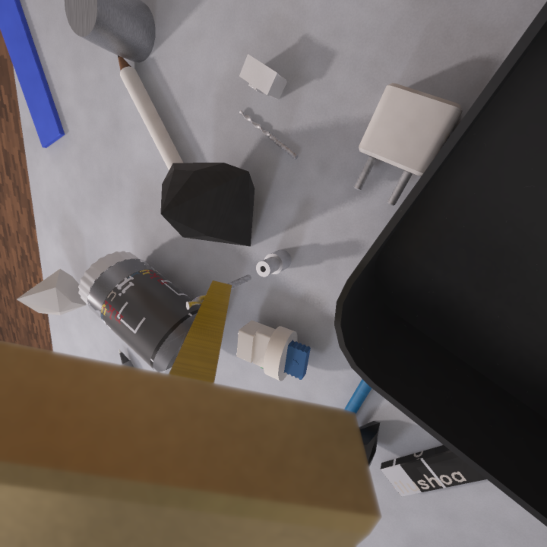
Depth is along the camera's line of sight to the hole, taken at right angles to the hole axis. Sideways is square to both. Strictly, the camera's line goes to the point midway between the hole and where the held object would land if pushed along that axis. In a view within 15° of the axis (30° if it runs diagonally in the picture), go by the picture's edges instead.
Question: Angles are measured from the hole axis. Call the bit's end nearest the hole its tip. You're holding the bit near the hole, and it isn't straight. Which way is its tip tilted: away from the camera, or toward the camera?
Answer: away
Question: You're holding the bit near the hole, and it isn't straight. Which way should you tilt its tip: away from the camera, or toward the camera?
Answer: toward
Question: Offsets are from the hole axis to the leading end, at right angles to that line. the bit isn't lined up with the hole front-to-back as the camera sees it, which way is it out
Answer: forward, toward the camera
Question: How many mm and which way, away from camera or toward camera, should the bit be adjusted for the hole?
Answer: 5.2 mm away from the camera.
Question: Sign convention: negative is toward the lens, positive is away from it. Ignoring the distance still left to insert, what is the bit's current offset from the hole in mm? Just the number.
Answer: -5.2
